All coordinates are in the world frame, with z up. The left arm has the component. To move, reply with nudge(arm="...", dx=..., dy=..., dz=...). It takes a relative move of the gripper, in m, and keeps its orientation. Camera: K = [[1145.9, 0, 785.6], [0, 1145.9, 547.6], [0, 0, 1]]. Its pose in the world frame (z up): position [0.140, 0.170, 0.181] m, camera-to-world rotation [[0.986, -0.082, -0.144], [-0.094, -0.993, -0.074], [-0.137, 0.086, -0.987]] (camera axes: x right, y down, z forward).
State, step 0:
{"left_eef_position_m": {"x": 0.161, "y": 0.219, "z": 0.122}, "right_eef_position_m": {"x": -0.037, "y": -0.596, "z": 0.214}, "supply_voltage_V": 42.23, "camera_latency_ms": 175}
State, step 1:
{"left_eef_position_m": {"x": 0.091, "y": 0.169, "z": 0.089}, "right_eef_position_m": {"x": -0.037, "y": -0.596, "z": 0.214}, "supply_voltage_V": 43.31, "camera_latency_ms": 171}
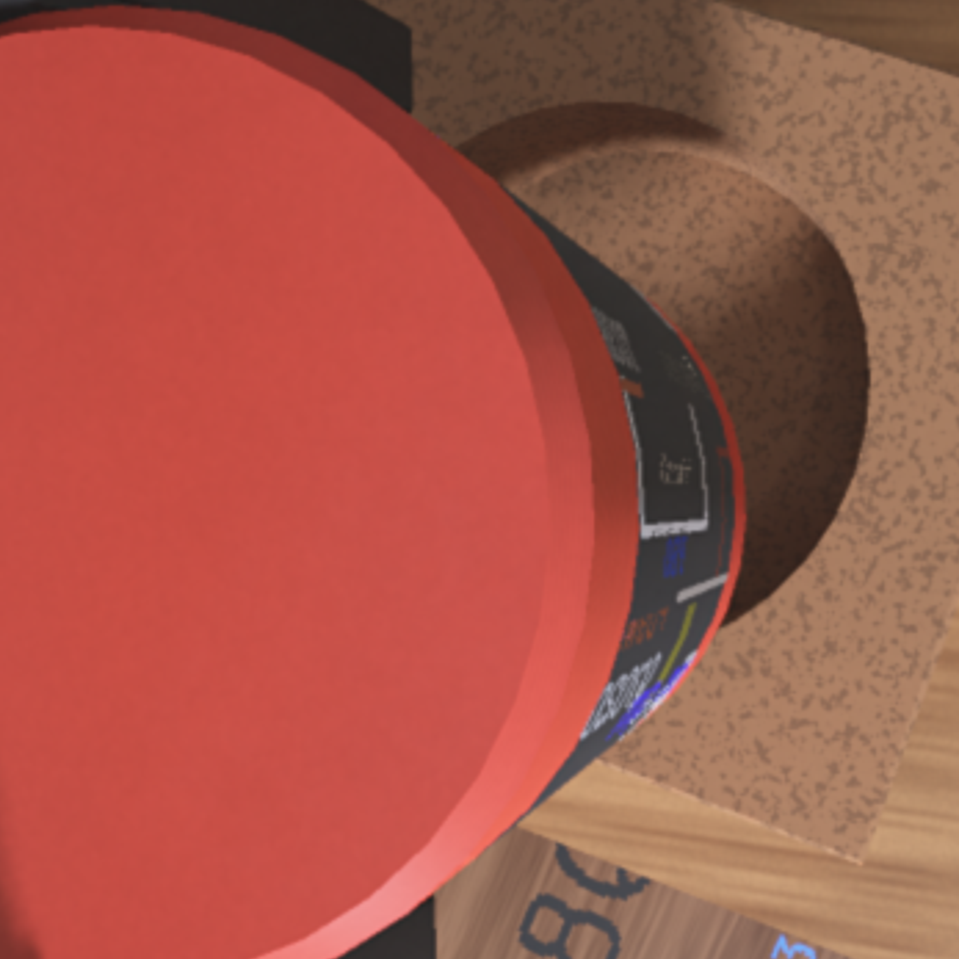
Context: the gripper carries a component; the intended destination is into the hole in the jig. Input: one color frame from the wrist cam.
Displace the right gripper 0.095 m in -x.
nudge(arm="right", dx=-0.095, dy=0.000, dz=0.000)
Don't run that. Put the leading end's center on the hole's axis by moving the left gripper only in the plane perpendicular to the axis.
nudge(arm="left", dx=0.010, dy=0.014, dz=0.000)
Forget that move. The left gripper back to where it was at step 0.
nudge(arm="left", dx=0.070, dy=0.050, dz=0.033)
